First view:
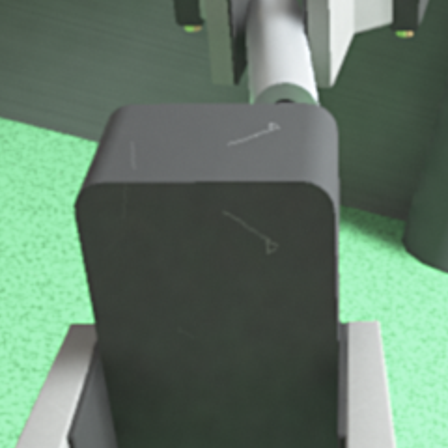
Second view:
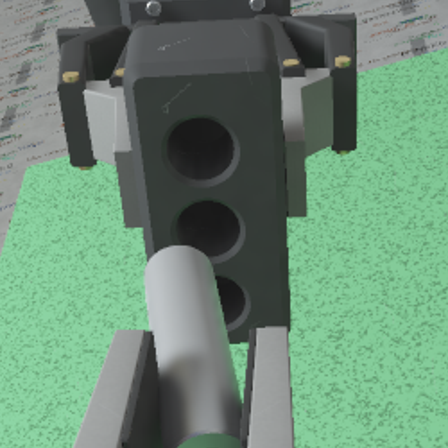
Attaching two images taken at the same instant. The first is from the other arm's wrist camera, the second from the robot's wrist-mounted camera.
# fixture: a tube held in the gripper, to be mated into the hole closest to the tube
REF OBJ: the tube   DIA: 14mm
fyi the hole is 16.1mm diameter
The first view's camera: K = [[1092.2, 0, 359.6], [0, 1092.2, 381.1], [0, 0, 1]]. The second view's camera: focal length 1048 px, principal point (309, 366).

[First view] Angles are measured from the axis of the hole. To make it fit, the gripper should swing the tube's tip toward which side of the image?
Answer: Left
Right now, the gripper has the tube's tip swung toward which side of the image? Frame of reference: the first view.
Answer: Right
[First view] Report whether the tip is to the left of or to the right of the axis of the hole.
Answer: Right
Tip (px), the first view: (285, 114)
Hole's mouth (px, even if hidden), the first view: (241, 217)
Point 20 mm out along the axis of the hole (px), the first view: (250, 163)
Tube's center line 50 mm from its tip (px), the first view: (274, 27)
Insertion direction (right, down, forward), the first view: [0.01, 0.61, -0.79]
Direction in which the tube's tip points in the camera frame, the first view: [0.11, 0.61, -0.78]
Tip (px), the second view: (178, 275)
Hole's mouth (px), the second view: (200, 151)
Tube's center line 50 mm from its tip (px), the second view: (204, 432)
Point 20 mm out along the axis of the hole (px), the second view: (200, 190)
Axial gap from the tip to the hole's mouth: 49 mm
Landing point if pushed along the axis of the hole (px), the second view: (182, 167)
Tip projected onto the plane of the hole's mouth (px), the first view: (271, 237)
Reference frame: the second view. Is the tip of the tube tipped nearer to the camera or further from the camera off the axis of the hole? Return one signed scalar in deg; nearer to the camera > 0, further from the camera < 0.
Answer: -1
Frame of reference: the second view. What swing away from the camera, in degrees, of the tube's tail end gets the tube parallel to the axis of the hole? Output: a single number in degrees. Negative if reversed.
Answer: +1
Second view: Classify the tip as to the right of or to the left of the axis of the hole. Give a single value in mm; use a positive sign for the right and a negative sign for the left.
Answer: -4
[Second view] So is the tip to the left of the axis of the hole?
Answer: Yes
